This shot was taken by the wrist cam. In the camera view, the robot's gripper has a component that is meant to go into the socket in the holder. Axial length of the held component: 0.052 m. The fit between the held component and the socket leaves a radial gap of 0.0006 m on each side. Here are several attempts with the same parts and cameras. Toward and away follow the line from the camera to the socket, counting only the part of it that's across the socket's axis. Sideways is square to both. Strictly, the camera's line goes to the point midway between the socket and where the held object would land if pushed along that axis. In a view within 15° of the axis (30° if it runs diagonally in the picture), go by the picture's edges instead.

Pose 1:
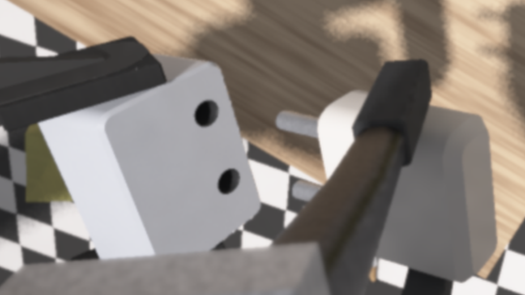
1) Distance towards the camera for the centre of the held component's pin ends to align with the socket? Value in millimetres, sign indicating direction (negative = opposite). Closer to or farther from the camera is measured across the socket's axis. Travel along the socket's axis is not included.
4
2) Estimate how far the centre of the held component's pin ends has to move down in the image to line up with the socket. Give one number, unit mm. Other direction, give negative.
2
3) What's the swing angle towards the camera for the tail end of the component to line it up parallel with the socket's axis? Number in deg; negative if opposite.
-1
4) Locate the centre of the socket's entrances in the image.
[218, 148]
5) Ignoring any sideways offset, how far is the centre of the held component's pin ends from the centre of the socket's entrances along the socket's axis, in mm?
17 mm

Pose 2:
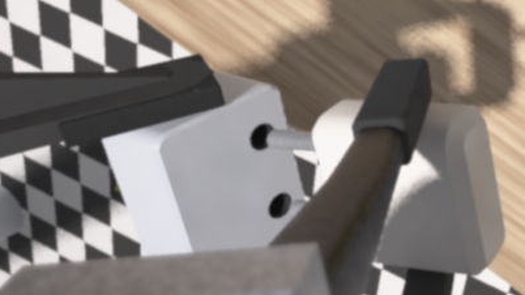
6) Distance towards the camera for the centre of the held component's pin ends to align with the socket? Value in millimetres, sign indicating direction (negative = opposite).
0
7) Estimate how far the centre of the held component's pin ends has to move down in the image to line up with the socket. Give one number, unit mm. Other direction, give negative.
0
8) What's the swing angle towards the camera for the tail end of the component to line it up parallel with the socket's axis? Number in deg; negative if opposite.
5
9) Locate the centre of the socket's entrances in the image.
[271, 172]
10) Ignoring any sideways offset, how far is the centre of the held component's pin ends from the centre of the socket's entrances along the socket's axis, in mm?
4 mm

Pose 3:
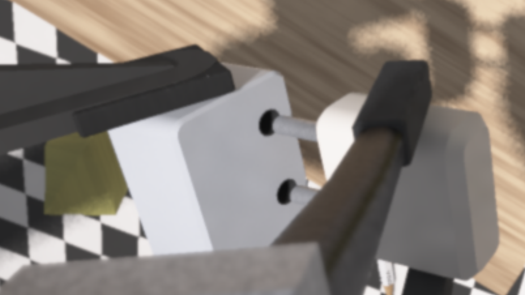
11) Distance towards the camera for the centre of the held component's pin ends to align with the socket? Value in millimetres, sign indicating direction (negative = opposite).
0
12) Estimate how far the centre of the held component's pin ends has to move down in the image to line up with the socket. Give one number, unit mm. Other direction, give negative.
0
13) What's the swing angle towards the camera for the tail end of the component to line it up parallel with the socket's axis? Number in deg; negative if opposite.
0
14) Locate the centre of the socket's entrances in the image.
[278, 158]
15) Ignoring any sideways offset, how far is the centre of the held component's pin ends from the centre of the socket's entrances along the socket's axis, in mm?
3 mm
